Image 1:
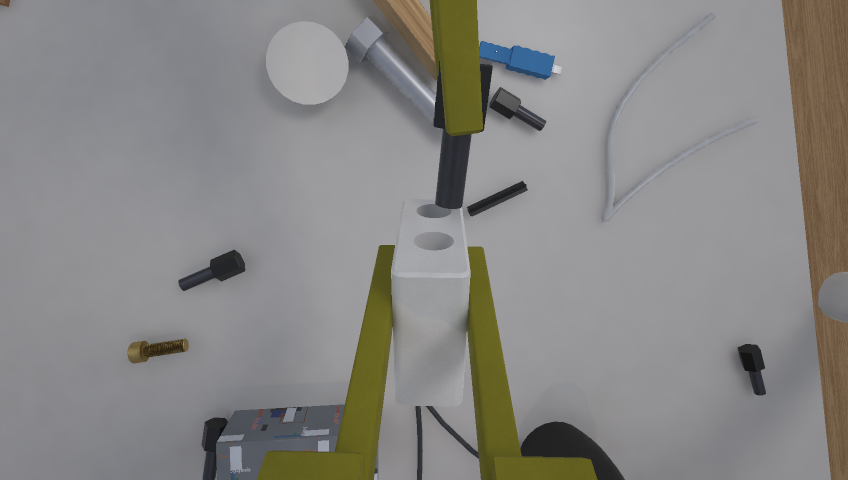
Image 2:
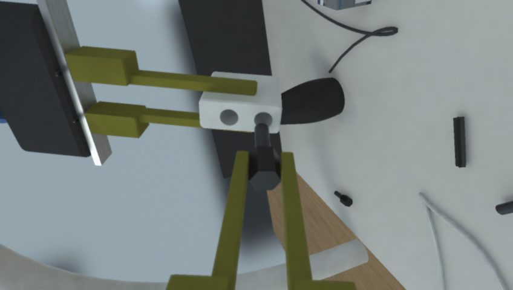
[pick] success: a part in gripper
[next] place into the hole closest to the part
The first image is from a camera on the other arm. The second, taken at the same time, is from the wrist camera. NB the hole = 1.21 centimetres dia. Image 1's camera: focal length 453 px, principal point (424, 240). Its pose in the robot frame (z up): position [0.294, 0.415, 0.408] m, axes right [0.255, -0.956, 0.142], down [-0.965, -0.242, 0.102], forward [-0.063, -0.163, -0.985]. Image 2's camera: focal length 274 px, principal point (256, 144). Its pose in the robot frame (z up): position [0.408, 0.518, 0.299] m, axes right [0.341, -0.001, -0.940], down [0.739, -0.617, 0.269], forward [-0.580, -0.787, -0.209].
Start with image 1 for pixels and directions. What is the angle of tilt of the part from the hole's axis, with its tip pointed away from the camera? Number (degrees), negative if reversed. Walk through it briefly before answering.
Tip at (448, 204)
20 mm back along its center line: (455, 145)
If it were straight, that would be at (450, 146)
The difference has a component of 1.4 px farther from the camera
At about 0.86 px/mm, that's 1.4 / 0.86 = 1.6 mm
Its rear end leans asin(1.6 / 20) = 5° that way, so its tip points closer to the camera
So: -5
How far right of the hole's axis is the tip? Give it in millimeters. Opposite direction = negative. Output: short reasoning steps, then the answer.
Tip at (448, 204), hole at (433, 210)
Gap along the axis ≈ 2.8 mm
Pushed straight in, it lands at (448, 211)
Its miss has a component of 14.6 px right
Scale that way ≈ 2.91 px/mm
Offset = 14.6 / 2.91 = 5.0 mm
So: 5.0
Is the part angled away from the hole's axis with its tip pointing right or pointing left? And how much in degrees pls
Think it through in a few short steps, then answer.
Tip at (448, 204)
20 mm back along its center line: (455, 145)
If it were straight, that would be at (450, 146)
The difference has a component of 4.9 px right
At about 3.12 px/mm, that's 4.9 / 3.12 = 1.6 mm
Its rear end leans asin(1.6 / 20) = 5° that way, so its tip points left
So: 5° left
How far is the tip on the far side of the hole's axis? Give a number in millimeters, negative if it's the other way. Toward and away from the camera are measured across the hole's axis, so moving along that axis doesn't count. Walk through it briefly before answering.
Image 1: tip at (448, 204), hole at (433, 210)
Image 2: tip at (261, 129), hole at (263, 120)
Let g be the gap along the axis, d the offset away from image 1's camera, and s the offset to the right in image 1
s ≈ 5.0 mm
In image 1 it looks 2.3 mm out along the axis: 0.92 g + 0.4 d - 0.01 s = 2.3
In image 2 it looks -0.9 mm across the axis (right is positive): 1.0 d - 0.07 s = -0.9
Solving: g = 2.8 mm, d = -0.6 mm
So: -0.6
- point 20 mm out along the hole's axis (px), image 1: (434, 154)
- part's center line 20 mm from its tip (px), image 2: (263, 149)
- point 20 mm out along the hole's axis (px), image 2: (262, 137)
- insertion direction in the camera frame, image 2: [0.04, -0.58, 0.81]
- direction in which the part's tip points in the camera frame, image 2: [-0.03, -0.65, 0.76]
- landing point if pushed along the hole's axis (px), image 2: (261, 126)
